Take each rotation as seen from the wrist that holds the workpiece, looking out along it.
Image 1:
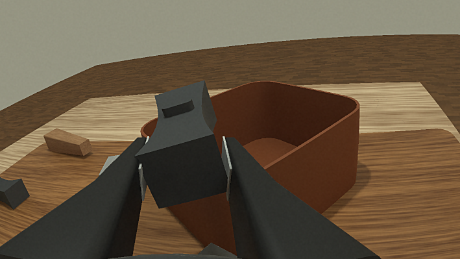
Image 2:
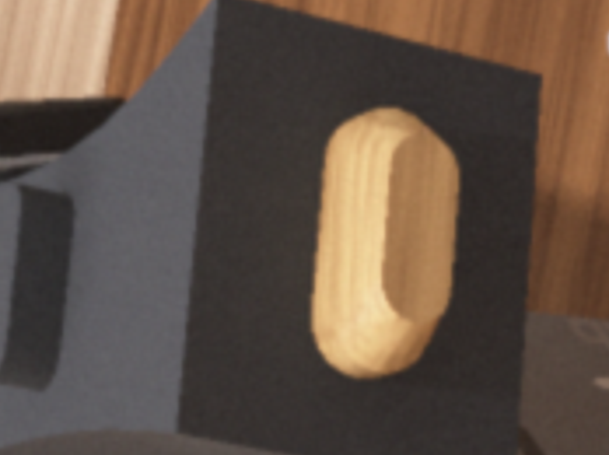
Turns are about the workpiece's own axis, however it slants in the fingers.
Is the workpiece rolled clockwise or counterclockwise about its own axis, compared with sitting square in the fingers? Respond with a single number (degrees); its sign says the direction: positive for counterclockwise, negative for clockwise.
18
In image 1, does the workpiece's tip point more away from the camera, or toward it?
Away
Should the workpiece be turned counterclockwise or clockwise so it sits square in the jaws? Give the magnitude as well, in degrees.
Clockwise, 18°
